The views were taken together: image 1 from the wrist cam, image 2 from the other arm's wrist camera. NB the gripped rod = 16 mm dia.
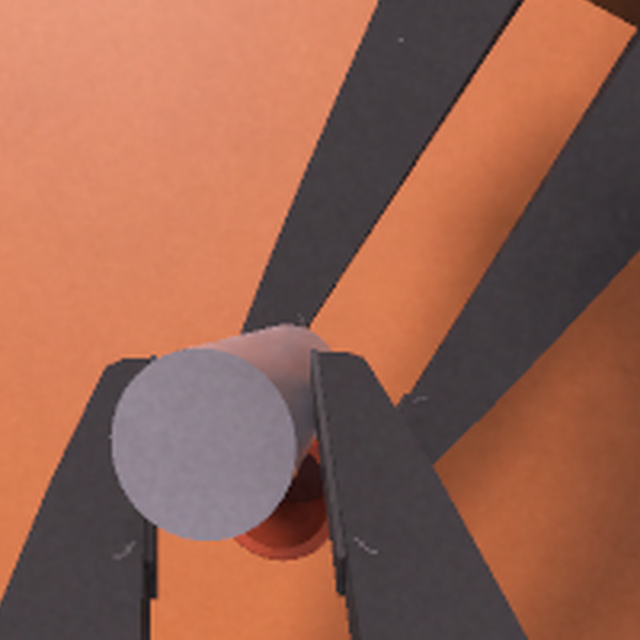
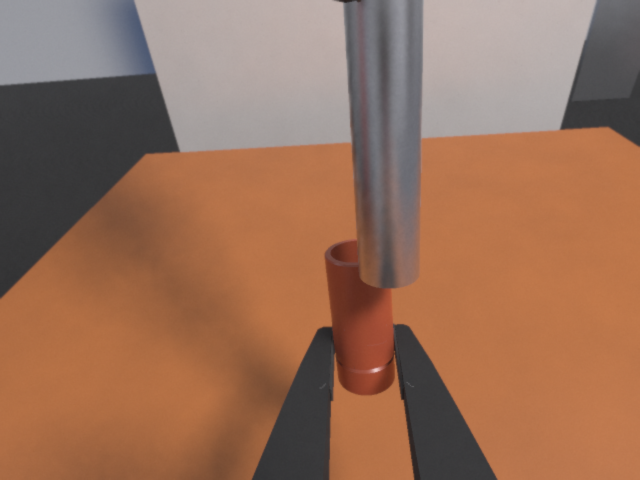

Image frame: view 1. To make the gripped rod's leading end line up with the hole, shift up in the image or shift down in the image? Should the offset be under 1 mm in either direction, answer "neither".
down
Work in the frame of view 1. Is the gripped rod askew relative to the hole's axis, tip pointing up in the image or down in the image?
down
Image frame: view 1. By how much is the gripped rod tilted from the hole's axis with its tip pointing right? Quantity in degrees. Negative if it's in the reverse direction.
-0.3
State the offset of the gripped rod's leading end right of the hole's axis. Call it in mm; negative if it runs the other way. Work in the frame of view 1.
2.1
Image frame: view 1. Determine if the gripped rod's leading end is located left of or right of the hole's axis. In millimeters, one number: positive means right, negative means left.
2.1
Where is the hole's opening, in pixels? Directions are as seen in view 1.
x=277, y=494
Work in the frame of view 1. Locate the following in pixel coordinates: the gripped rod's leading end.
x=288, y=376
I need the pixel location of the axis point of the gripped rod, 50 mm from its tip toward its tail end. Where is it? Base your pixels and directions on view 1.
x=256, y=401
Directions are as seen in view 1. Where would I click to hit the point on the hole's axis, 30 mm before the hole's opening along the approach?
x=257, y=536
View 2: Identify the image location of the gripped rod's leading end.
x=388, y=272
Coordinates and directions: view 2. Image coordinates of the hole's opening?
x=356, y=250
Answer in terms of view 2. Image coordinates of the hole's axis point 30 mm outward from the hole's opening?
x=349, y=153
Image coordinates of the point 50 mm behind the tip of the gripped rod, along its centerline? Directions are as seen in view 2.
x=384, y=69
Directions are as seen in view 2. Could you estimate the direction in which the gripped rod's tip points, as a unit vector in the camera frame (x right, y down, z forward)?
[0.09, 0.91, 0.41]
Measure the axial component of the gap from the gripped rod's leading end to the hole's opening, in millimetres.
0.4 mm
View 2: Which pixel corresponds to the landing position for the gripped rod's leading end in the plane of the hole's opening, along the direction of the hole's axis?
x=388, y=274
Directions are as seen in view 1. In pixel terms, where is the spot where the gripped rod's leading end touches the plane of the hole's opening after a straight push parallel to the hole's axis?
x=288, y=376
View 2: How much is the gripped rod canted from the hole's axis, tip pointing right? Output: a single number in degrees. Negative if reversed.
-1.0
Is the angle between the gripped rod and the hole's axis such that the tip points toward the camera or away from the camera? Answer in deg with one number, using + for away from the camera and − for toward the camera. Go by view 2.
1.9
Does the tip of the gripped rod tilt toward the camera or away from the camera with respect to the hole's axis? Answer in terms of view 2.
away
